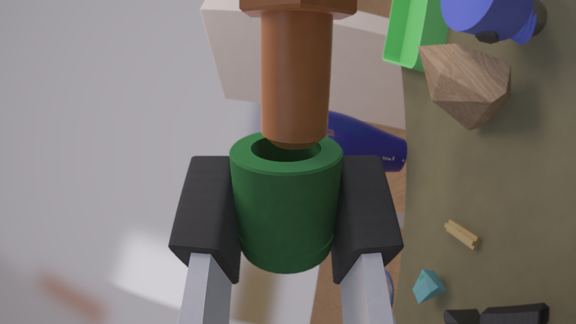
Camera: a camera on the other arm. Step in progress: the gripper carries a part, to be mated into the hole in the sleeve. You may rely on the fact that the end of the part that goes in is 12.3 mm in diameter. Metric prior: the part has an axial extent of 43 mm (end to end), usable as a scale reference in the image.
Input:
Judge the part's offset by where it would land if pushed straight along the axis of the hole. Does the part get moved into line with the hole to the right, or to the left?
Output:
left
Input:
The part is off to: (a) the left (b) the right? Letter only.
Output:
b
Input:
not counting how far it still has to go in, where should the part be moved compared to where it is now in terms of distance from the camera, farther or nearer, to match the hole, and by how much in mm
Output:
nearer, 0.9 mm
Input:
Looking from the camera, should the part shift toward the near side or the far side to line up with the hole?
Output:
Near side
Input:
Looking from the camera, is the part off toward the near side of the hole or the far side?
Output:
Far side
